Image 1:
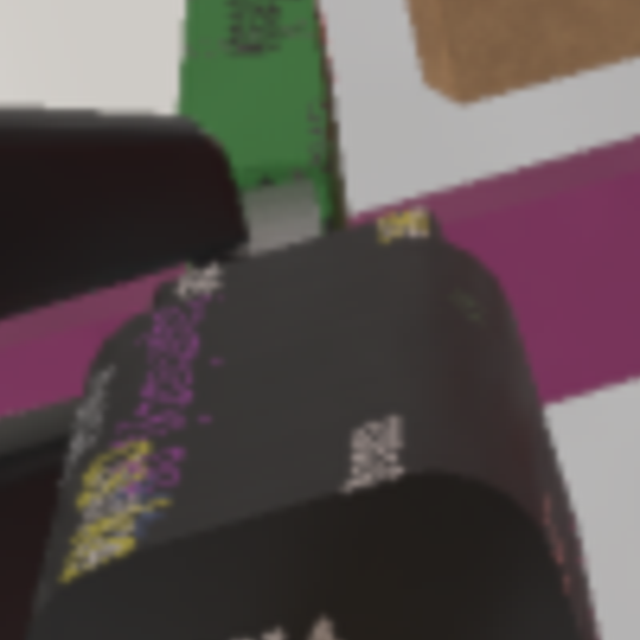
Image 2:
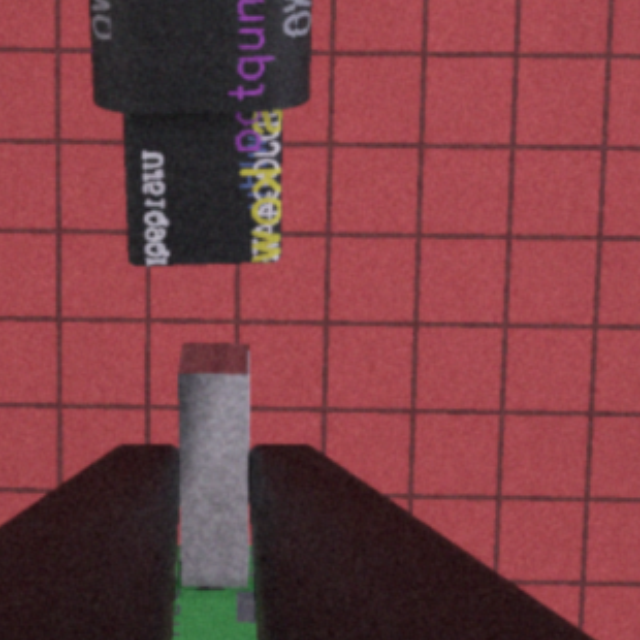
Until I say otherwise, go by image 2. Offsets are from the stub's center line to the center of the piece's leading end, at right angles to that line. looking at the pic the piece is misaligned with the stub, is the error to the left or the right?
to the left
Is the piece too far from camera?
Yes
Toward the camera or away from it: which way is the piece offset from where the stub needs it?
Away
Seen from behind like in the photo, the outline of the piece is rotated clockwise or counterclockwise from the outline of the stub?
counterclockwise
